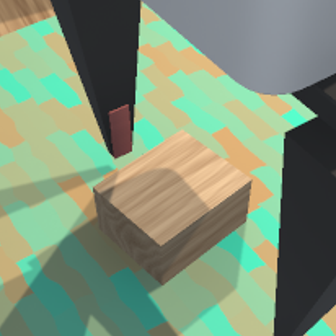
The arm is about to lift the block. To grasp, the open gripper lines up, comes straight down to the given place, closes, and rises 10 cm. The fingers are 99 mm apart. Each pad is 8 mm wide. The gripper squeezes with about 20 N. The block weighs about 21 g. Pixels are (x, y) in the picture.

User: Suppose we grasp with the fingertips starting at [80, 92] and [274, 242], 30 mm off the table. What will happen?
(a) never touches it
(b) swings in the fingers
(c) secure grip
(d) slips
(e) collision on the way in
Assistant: a
